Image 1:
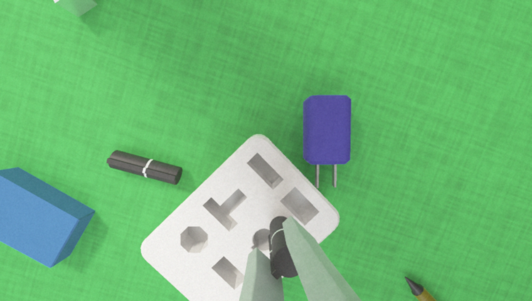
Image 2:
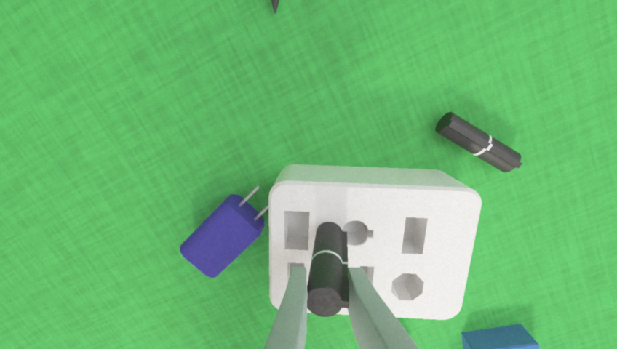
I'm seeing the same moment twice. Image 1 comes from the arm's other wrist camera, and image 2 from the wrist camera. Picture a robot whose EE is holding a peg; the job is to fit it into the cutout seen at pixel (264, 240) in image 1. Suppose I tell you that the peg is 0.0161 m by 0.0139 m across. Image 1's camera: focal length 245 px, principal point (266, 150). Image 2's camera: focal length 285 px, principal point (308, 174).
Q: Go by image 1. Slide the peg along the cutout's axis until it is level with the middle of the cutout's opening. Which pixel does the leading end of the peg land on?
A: (280, 225)
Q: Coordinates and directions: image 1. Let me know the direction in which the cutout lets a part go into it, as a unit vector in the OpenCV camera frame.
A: [-0.02, -0.09, 1.00]
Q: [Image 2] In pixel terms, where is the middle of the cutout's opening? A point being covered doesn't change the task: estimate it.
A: (355, 233)
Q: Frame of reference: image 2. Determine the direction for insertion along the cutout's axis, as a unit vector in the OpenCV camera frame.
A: [0.04, -0.25, 0.97]
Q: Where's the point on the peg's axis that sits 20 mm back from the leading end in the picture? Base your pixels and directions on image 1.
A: (283, 238)
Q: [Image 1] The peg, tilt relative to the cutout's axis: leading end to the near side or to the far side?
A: Far side
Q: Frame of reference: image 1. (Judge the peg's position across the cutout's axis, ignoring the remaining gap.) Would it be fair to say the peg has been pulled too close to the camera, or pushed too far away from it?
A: pulled
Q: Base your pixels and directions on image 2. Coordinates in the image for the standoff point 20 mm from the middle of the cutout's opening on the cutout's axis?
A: (360, 253)
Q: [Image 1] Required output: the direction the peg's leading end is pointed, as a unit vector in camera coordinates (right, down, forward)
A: [-0.02, 0.01, 1.00]
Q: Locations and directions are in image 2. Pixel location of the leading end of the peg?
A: (329, 233)
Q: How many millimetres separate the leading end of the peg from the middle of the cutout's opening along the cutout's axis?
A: 2 mm
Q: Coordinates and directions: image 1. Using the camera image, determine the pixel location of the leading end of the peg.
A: (280, 226)
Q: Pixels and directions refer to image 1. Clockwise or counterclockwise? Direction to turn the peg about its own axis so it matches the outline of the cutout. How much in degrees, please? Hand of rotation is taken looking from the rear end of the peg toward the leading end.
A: 1° clockwise
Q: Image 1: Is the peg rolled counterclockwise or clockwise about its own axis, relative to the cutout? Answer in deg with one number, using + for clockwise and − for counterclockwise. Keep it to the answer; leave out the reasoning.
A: -1
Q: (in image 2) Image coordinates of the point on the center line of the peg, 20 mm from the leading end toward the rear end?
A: (327, 255)
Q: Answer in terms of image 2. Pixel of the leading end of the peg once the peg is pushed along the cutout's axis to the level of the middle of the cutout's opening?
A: (329, 231)
